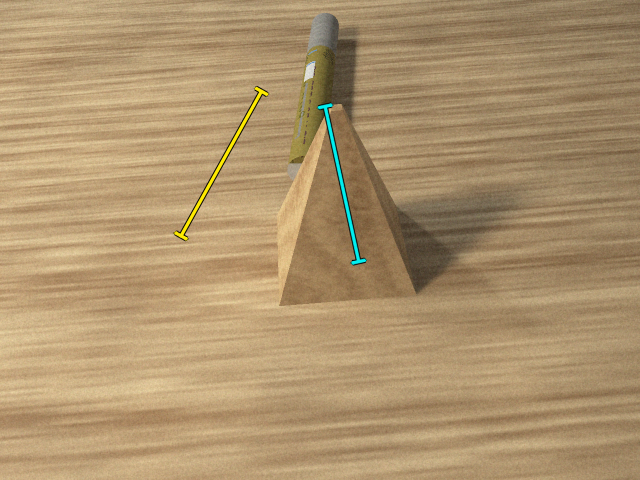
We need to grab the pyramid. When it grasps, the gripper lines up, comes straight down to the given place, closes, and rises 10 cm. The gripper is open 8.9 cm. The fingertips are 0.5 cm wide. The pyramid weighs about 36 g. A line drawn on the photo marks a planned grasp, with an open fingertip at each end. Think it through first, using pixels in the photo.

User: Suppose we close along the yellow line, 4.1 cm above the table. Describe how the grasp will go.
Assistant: Open fingertips: (181, 235) and (261, 91)
Way in: clear.
Between the pads: nothing. They close 2.7 cm to the side of it.
Answer: The fingers miss it, and close on air.
